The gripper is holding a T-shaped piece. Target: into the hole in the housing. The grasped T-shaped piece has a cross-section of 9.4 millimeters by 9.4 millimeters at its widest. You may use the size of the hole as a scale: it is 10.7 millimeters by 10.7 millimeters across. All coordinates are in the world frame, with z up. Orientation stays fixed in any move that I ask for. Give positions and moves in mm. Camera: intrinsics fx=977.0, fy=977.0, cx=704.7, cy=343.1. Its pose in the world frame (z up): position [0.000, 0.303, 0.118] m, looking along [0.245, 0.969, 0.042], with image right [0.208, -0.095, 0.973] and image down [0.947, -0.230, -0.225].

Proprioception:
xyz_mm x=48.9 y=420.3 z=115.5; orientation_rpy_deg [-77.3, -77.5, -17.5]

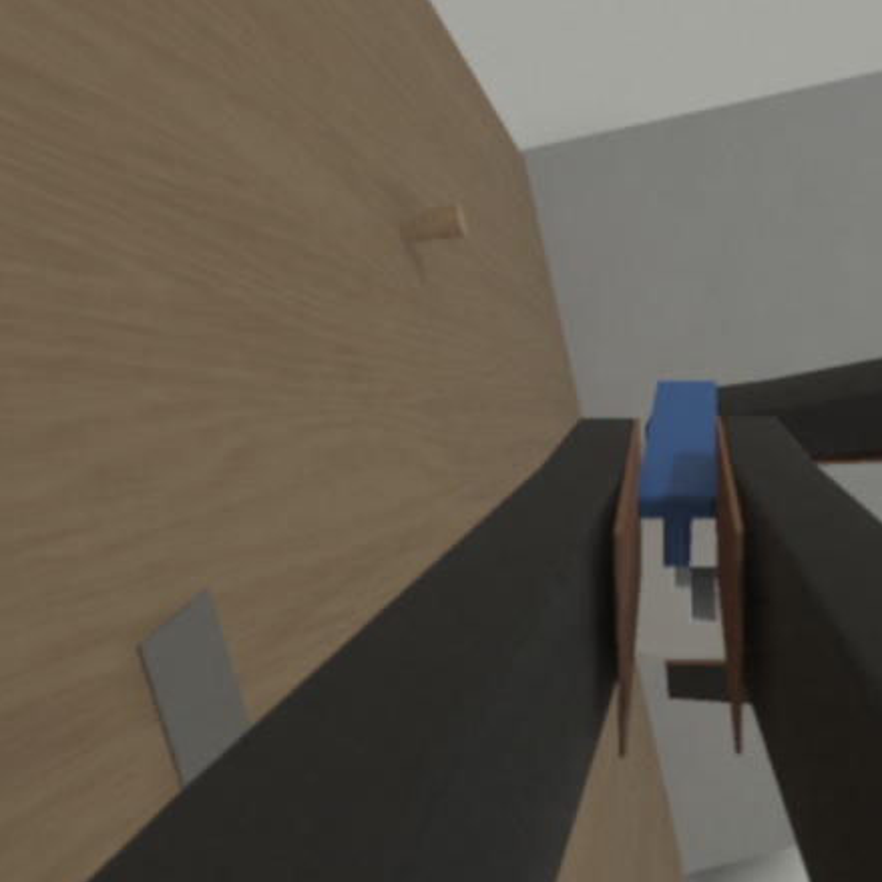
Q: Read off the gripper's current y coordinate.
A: 420.3

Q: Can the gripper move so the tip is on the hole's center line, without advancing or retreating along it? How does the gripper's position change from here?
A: x=36.7 y=0.3 z=-4.9
